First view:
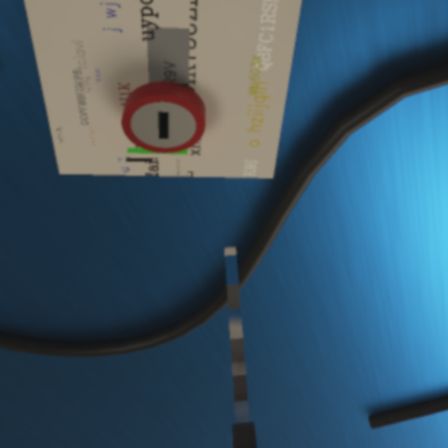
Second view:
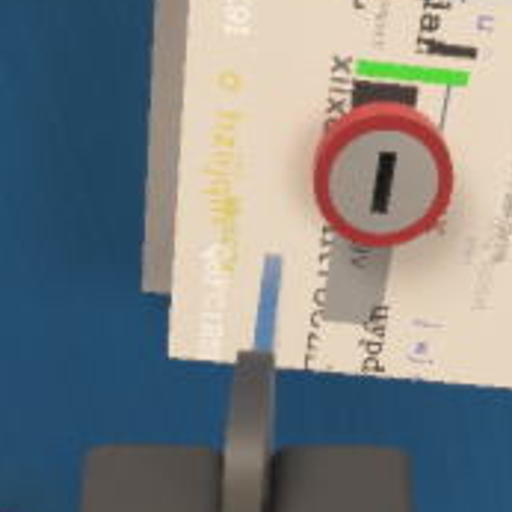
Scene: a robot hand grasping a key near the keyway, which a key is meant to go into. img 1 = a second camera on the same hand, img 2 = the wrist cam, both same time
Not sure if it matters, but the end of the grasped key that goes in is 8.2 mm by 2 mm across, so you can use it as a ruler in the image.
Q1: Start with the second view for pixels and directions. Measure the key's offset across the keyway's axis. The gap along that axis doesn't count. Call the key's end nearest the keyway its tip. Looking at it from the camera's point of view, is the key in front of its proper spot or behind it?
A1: front
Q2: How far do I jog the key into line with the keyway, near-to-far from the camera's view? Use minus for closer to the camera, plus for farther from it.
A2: +3.6 mm
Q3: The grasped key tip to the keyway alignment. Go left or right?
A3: right
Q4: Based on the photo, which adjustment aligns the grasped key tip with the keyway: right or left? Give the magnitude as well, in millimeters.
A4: right, 13.8 mm
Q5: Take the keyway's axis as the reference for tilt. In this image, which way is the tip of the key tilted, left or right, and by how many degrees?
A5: Right, 3 degrees
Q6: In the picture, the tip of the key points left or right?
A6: right
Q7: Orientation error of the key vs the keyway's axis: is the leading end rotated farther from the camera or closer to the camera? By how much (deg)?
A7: farther, 1°
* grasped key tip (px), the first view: (230, 251)
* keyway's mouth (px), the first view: (163, 125)
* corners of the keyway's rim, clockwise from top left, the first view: (157, 111), (168, 111), (169, 139), (158, 138)
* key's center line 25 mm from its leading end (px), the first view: (241, 409)
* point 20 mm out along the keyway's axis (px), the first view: (155, 202)
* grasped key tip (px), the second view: (275, 275)
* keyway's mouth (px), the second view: (383, 183)
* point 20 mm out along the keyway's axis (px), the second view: (394, 253)
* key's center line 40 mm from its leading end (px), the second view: (249, 494)
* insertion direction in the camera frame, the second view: [0.00, -0.60, 0.80]
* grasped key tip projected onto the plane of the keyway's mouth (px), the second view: (275, 167)
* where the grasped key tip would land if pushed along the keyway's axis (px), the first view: (228, 129)
